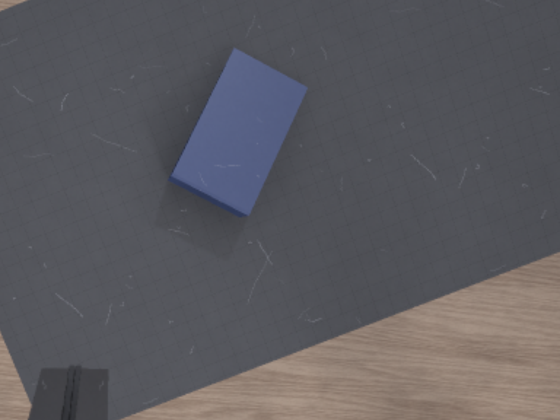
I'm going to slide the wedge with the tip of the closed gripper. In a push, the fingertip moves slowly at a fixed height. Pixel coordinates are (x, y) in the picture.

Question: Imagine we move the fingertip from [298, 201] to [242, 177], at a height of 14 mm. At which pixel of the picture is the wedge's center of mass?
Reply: [230, 149]

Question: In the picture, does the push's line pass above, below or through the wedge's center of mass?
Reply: Below it

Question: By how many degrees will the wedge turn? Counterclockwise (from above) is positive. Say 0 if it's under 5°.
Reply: -16
